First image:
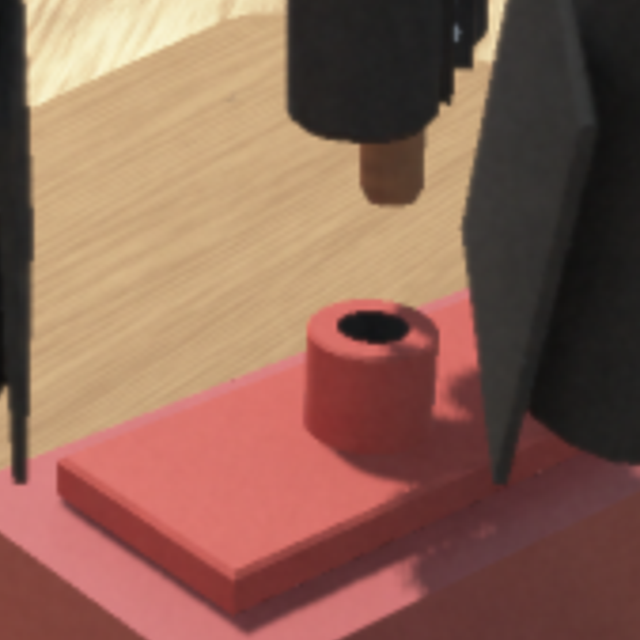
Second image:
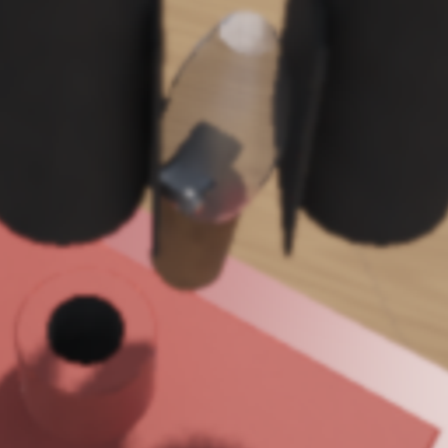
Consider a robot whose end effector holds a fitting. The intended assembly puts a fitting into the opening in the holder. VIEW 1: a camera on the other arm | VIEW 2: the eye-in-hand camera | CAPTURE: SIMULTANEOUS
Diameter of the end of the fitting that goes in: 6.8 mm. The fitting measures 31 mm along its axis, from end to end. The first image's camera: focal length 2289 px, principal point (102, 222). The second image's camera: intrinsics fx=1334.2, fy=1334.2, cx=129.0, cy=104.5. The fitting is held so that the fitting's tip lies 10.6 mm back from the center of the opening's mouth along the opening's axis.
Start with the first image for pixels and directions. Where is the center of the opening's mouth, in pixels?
(373, 327)

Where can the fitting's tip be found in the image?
(391, 199)

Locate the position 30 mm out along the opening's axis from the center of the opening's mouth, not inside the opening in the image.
(389, 56)

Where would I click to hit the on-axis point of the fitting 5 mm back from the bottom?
(392, 153)

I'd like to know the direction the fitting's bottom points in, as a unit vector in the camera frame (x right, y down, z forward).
[0.02, 0.96, 0.29]

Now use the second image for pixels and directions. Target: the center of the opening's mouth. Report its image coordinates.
(85, 329)

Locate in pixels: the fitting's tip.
(184, 267)

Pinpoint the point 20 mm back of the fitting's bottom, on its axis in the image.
(223, 126)

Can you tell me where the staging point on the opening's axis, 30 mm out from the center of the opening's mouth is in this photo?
(75, 152)

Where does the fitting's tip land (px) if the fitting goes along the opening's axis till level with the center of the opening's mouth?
(180, 321)

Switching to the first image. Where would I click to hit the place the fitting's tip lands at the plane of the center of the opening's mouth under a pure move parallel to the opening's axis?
(385, 289)

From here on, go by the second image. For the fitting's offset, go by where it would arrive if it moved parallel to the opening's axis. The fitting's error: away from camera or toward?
Away from the camera.

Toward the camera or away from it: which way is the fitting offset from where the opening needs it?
Away

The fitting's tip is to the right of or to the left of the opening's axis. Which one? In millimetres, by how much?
9.0 mm right

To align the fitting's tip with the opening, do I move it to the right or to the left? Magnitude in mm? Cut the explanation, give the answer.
9.0 mm left

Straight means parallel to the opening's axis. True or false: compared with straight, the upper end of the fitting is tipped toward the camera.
False

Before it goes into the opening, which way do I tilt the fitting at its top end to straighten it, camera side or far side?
Camera side

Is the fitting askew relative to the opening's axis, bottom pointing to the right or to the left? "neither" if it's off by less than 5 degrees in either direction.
left

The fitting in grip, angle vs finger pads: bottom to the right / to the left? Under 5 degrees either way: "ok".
left
